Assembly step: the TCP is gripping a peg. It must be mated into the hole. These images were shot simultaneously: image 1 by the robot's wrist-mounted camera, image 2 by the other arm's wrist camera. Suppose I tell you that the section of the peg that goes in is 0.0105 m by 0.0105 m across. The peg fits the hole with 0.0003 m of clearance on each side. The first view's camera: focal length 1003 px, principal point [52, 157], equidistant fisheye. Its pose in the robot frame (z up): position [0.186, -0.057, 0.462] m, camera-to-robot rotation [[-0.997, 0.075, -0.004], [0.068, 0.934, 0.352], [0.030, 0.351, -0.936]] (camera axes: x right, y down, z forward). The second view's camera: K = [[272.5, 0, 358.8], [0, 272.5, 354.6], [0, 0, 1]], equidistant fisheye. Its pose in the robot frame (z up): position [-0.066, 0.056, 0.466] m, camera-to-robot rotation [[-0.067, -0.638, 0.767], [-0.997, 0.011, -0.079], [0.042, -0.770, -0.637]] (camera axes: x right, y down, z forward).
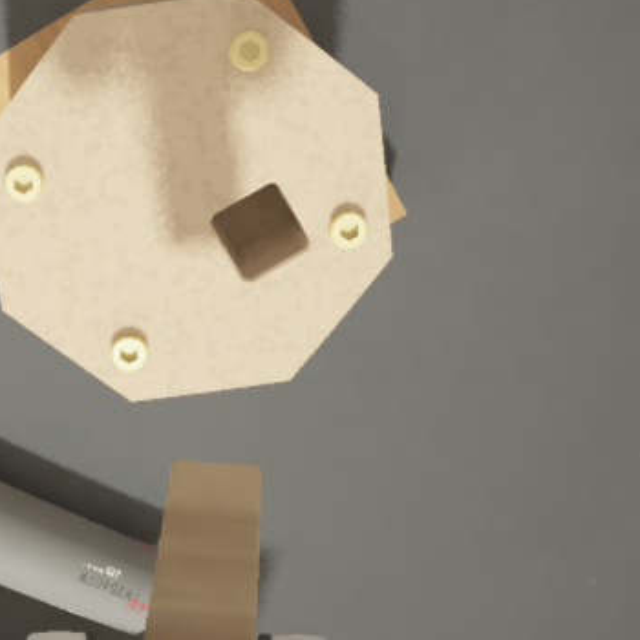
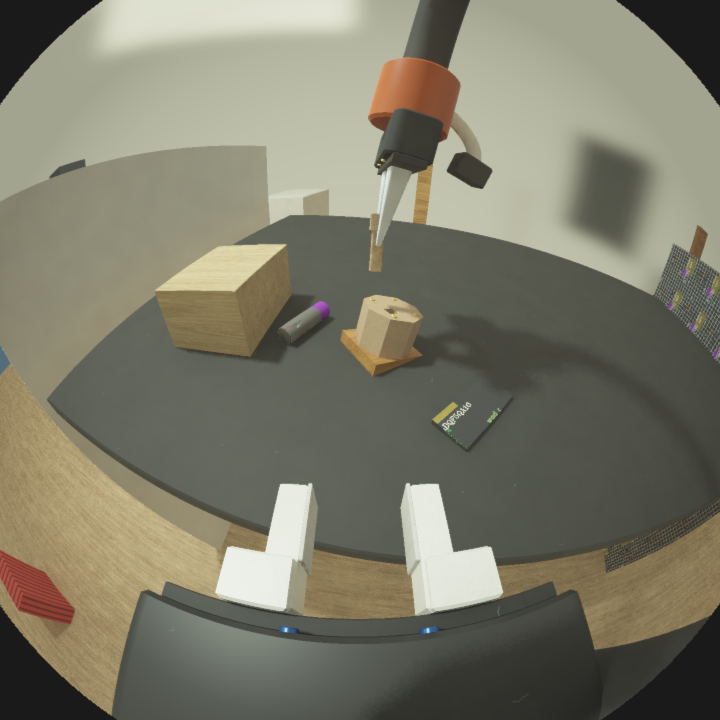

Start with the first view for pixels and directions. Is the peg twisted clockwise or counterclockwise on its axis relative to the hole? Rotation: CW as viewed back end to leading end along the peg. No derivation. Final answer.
clockwise
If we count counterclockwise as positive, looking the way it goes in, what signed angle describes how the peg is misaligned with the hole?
-32°
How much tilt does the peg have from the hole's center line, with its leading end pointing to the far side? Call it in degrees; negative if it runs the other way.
-7
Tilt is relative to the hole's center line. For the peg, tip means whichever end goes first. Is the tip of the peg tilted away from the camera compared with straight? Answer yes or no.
no
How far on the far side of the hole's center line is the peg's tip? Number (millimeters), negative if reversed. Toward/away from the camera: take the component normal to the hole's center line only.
21
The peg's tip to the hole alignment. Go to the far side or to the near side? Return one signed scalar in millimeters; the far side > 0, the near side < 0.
-21
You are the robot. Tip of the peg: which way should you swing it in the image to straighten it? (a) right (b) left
b
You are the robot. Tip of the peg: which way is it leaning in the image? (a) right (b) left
a
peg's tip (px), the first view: [213, 498]
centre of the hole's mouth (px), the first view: [260, 232]
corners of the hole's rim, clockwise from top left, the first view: [208, 218], [276, 179], [312, 245], [245, 283]
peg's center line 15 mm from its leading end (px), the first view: [205, 583]
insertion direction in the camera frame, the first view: [0.08, -0.17, 0.98]
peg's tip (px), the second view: [375, 270]
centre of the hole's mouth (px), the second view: [391, 311]
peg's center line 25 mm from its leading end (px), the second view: [377, 244]
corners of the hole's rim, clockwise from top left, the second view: [383, 308], [392, 308], [399, 313], [390, 314]
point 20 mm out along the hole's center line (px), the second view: [397, 292]
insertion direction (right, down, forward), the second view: [-0.22, 0.82, 0.53]
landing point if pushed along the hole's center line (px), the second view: [366, 302]
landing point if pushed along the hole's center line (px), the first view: [198, 388]
